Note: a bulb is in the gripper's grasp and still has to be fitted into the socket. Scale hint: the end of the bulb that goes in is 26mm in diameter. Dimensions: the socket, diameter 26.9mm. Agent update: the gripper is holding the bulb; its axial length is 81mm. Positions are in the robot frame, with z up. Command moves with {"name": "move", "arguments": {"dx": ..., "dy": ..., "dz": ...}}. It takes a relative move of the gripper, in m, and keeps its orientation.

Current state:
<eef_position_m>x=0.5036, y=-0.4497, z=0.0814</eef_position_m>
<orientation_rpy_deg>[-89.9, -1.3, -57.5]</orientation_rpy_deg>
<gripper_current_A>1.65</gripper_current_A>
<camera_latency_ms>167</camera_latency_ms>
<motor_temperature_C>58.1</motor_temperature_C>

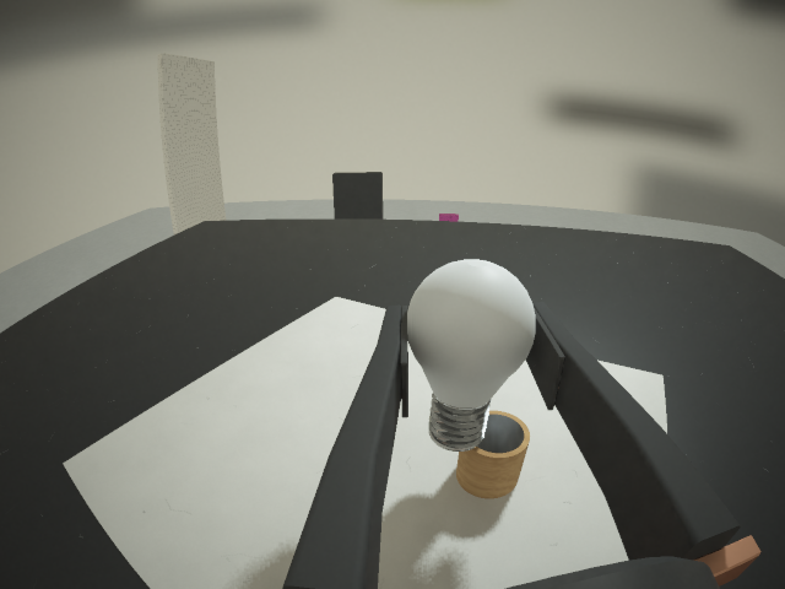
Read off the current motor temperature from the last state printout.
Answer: 58.1 C
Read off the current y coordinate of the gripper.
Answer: -0.4497 m
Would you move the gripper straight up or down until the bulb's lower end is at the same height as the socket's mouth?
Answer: {"name": "move", "arguments": {"dx": 0.0000, "dy": 0.0000, "dz": -0.0018}}
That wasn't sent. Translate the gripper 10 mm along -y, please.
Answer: {"name": "move", "arguments": {"dx": 0.0000, "dy": -0.0100, "dz": 0.0000}}
